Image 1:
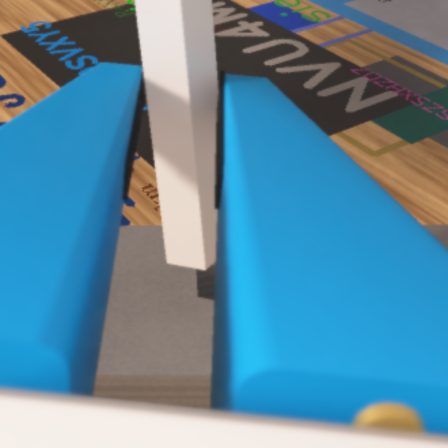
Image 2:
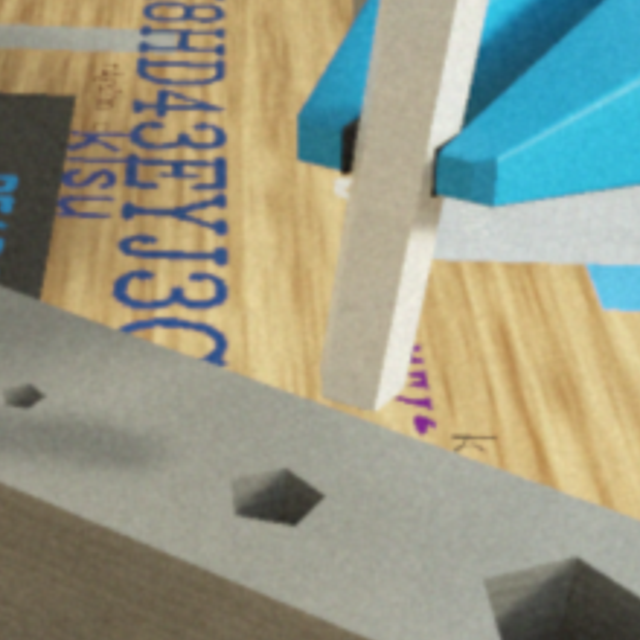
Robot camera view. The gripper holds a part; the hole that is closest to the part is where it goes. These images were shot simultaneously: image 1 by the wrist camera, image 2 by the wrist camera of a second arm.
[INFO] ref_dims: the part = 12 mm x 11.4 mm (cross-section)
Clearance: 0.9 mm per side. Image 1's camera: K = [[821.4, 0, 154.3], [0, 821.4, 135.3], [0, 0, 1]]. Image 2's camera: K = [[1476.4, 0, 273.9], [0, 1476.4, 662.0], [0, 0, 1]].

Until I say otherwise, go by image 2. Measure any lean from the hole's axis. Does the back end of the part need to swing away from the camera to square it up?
Yes
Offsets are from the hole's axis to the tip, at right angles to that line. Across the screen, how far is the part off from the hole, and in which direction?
10.3 mm to the right
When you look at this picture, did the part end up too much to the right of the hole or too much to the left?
right
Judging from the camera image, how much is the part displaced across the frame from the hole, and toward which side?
10.3 mm toward the right
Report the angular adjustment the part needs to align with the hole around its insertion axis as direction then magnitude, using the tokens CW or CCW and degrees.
CCW 4
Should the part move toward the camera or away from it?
toward
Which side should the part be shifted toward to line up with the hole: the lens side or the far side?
the lens side
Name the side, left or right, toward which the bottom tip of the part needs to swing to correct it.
right
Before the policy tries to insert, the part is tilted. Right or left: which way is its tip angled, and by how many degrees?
Left, 4 degrees
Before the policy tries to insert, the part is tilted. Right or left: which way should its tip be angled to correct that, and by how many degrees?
Right, 4 degrees
